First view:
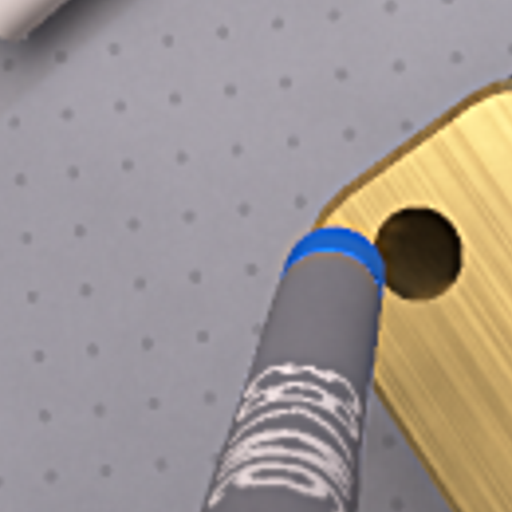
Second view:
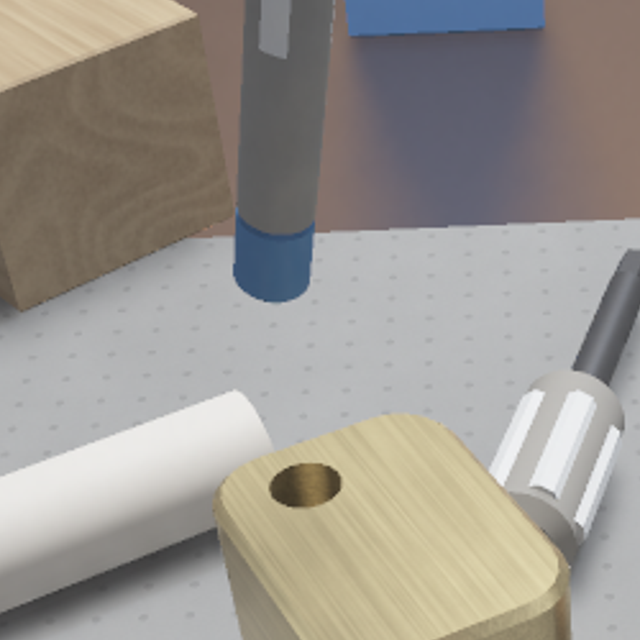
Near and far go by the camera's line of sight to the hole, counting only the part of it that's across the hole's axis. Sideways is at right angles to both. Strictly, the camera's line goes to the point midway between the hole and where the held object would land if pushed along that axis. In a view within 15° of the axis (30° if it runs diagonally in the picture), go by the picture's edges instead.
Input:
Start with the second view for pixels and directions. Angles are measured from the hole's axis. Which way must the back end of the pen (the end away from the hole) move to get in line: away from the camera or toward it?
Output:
Away from the camera
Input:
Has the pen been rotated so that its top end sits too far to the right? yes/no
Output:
yes
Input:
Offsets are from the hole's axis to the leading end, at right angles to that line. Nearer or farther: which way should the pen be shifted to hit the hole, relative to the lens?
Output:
Nearer
